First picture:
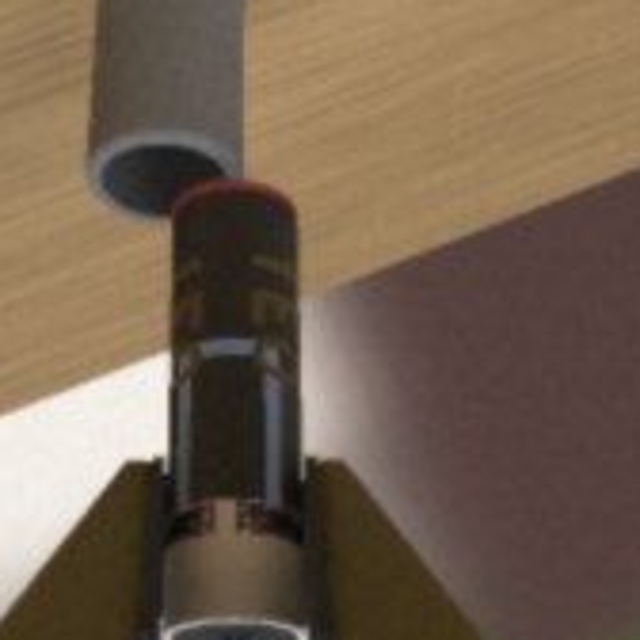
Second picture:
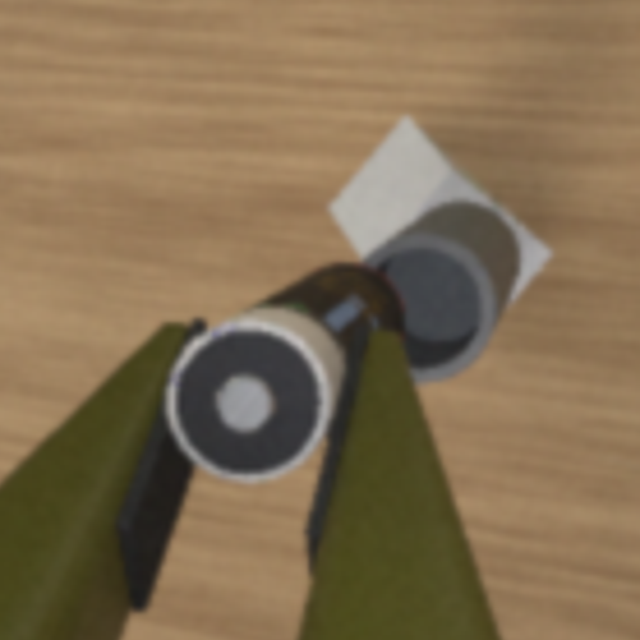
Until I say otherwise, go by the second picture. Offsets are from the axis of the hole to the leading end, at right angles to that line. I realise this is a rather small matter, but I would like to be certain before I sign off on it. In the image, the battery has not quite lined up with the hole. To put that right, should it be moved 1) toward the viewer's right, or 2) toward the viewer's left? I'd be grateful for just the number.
1
